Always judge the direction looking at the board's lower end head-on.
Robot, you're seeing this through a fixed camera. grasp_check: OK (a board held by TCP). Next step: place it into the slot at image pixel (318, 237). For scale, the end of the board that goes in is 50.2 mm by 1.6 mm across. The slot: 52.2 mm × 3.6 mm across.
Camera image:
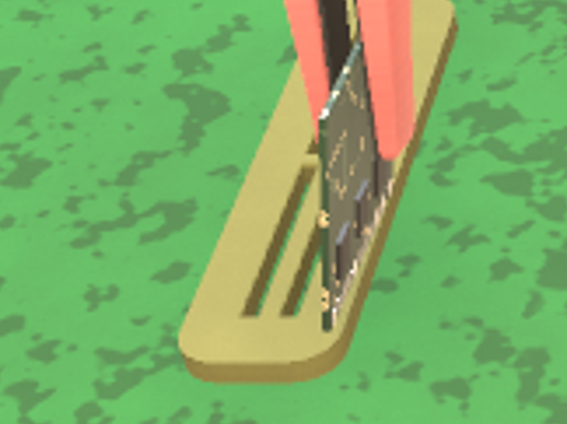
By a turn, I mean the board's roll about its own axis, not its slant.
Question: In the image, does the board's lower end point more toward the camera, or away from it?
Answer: Away
